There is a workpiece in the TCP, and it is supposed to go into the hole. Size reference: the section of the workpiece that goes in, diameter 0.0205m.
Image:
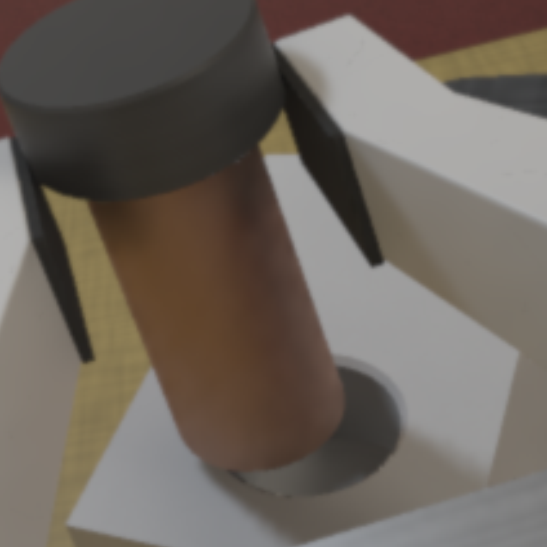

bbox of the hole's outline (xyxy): [218, 358, 398, 490]
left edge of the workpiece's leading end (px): (198, 436)
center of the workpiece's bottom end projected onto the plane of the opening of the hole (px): (265, 426)
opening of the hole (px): (306, 420)
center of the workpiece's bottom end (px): (263, 418)
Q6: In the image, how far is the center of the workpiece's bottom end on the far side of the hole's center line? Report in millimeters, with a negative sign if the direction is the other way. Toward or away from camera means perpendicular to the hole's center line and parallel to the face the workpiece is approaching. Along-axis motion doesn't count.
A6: 0.8
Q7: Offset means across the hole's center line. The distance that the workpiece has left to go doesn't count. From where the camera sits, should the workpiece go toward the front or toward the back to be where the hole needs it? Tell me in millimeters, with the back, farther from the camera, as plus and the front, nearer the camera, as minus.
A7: -0.8 mm
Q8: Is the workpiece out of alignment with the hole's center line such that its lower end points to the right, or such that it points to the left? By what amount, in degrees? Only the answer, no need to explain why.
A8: 0 degrees
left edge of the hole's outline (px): (220, 444)
